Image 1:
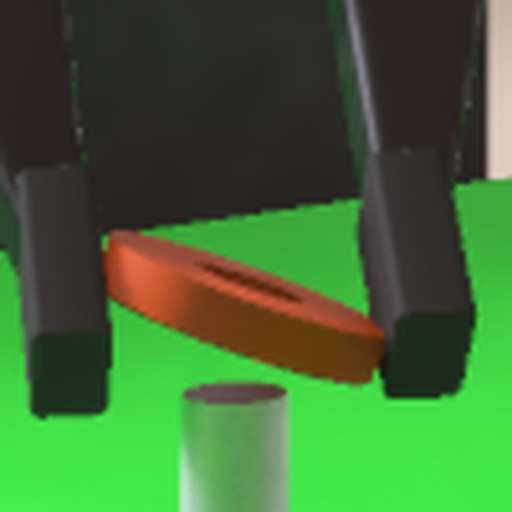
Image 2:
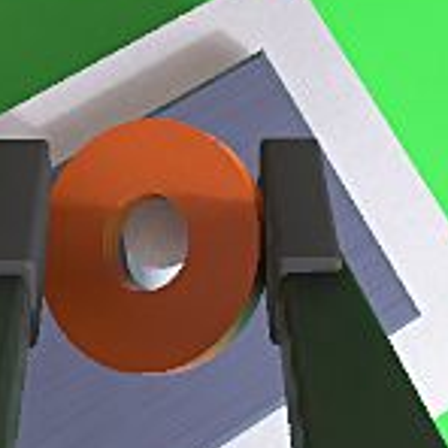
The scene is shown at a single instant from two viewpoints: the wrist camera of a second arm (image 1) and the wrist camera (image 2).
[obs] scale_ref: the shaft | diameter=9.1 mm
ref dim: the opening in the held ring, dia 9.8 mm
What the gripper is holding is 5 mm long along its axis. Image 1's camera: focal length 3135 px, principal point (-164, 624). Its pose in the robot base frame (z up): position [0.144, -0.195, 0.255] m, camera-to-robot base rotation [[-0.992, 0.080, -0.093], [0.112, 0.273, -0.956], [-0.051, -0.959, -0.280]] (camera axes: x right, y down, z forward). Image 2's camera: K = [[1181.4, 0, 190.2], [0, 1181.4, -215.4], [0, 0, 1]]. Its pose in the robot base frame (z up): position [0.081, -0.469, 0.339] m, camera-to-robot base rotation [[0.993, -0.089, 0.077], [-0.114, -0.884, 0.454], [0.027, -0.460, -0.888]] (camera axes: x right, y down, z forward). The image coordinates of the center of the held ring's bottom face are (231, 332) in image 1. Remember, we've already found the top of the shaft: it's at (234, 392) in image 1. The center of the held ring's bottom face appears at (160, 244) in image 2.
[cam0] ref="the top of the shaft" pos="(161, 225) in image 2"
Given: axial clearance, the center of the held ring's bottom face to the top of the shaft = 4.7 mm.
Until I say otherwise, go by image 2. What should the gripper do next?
Tilt the held ring's rear end 22° right, pivoting on its bottom. Shift the held ring 2.5 mm up in the image. Then push it straight on.
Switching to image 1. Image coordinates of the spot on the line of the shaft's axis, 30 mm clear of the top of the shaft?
(228, 36)
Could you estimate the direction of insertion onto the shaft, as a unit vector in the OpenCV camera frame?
[0.05, 0.96, 0.28]
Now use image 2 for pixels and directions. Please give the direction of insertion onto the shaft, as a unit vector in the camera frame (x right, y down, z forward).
[-0.03, 0.46, 0.89]
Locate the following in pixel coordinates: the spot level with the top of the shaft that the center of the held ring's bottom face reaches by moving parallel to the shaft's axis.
(160, 249)
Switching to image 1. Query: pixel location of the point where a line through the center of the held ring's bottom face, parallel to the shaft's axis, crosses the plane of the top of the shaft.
(232, 386)
